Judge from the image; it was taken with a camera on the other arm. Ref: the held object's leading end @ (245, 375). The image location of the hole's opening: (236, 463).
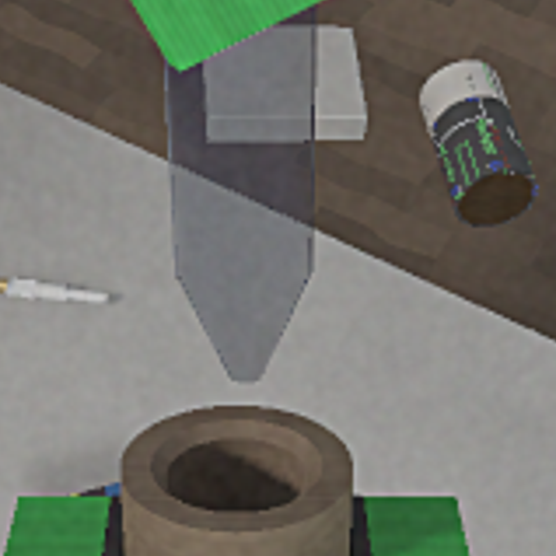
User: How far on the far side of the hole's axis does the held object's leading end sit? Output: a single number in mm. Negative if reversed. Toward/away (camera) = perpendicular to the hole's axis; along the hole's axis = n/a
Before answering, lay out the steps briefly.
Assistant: Tip at (245, 375), hole at (236, 463)
Gap along the axis ≈ 7.8 mm
Pushed straight in, it lands at (245, 438)
Its miss has a component of 25.0 px away from the camera
Scale that way ≈ 4.98 px/mm
Offset = 25.0 / 4.98 = 5.0 mm
So: 5.0
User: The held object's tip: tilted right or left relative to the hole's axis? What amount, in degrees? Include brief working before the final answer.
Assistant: Tip at (245, 375)
30 mm back along its center line: (240, 94)
If it were straight, that would be at (245, 91)
The difference has a component of 5.1 px left
At about 10.8 px/mm, that's 5.1 / 10.8 = 0.5 mm
Its tail end leans asin(0.5 / 30) = 1° that way, so its tip points right
So: Right, 1°
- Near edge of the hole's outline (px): (236, 504)
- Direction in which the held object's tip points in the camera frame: [0.02, 0.85, 0.53]
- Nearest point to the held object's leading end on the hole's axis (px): (236, 398)
